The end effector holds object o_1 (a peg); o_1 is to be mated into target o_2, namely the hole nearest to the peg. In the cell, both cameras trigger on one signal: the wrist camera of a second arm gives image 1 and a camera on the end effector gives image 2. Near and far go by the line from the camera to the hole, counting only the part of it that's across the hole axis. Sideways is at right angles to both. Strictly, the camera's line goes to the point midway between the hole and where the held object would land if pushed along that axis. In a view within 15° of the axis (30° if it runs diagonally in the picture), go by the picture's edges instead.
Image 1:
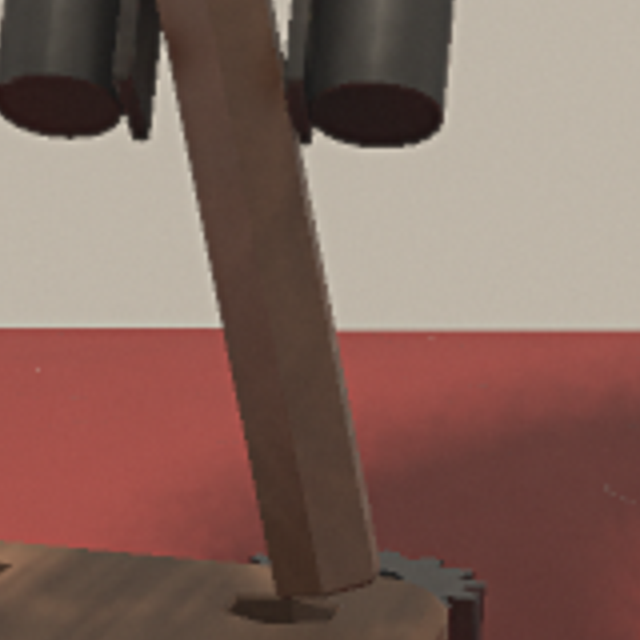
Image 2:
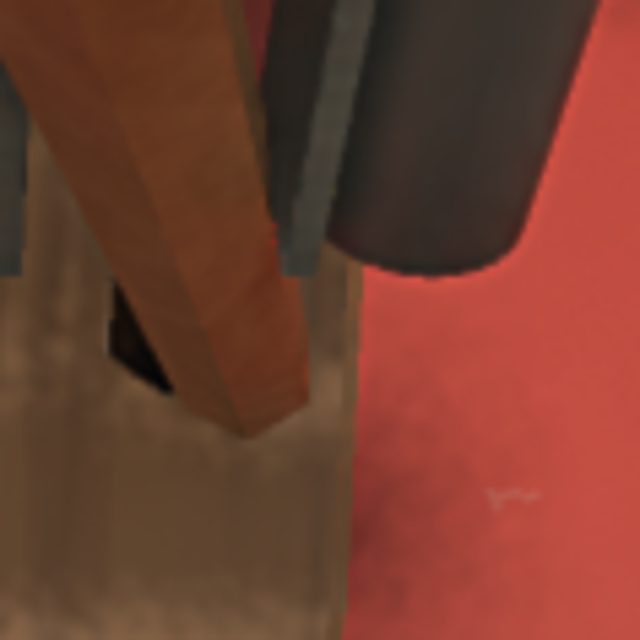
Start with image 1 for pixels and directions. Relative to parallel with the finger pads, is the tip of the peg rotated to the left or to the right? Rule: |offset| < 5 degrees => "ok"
Right
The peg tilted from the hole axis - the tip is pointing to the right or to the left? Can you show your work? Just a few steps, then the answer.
Tip at (329, 586)
30 mm back along its center line: (263, 247)
If it were straight, that would be at (349, 240)
The difference has a component of 85.6 px to the left
At about 11.9 px/mm, that's 85.6 / 11.9 = 7.2 mm
Its upper end leans asin(7.2 / 30) = 14° that way, so its tip points to the right
Answer: Right
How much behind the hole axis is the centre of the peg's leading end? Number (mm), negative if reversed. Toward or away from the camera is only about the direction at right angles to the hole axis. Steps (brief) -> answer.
Image 1: tip at (329, 586), hole at (280, 608)
Image 2: tip at (246, 373), hole at (173, 324)
Let g be the gap along the axis, d the offset away from image 1's camera, and s the offset to the right in image 1
s ≈ 4.3 mm
In image 1 it looks 2.1 mm out along the axis: 0.97 g + 0.26 d = 2.1
In image 2 it looks -0.8 mm out along the axis: 0.28 g + 0.81 d + 0.51 s = -0.8
Solving: g = 3.5 mm, d = -4.9 mm
Answer: -4.9
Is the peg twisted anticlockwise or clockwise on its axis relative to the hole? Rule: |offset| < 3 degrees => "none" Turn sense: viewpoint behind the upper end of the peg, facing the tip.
Anticlockwise
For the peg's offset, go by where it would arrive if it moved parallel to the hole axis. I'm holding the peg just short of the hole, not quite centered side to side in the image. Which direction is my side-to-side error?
Rightward.
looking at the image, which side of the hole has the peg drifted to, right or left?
right
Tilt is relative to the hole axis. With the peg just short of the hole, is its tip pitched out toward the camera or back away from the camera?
Out toward the camera
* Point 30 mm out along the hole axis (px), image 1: (297, 274)
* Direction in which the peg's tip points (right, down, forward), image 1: [0.22, 0.95, 0.21]
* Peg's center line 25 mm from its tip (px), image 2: (211, 272)
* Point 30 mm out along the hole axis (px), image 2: (238, 193)
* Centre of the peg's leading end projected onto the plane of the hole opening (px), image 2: (238, 384)
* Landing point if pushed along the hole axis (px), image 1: (327, 624)
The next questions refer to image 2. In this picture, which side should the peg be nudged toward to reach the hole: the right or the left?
It should be nudged toward the left.
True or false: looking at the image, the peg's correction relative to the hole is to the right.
False
